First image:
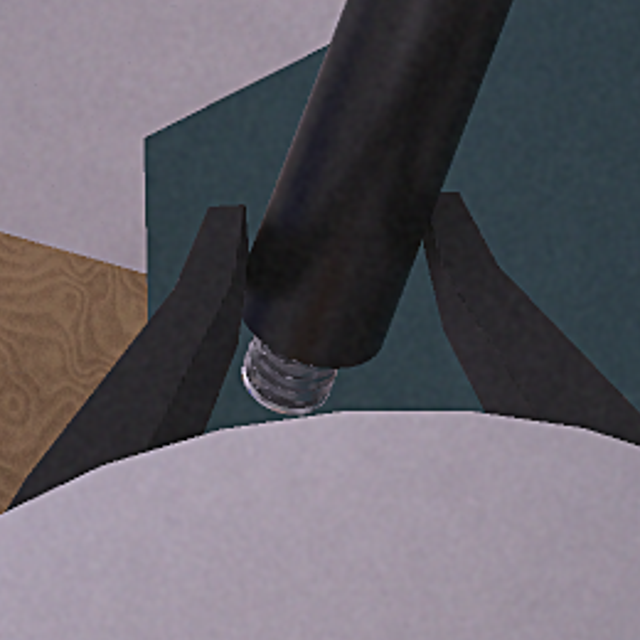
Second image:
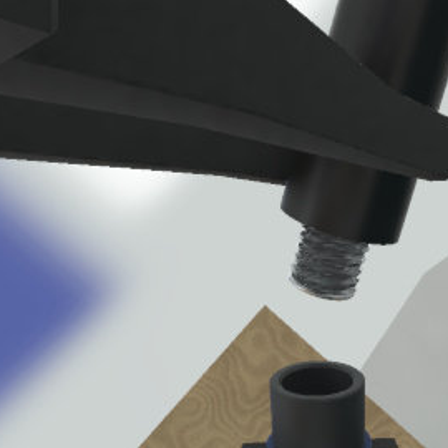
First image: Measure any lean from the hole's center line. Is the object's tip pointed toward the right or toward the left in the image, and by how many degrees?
Toward the left, 15.3°
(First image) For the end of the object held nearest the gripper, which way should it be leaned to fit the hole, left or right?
left
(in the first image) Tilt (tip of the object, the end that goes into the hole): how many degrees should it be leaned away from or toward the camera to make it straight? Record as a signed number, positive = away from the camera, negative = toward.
8.6°
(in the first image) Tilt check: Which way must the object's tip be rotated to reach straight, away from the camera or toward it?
The tip must be rotated 8.6° away from the camera.
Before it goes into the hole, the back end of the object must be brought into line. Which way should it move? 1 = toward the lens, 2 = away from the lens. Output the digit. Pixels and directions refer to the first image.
1
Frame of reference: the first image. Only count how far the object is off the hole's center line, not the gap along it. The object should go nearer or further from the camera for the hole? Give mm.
Nearer, 1.9 mm.
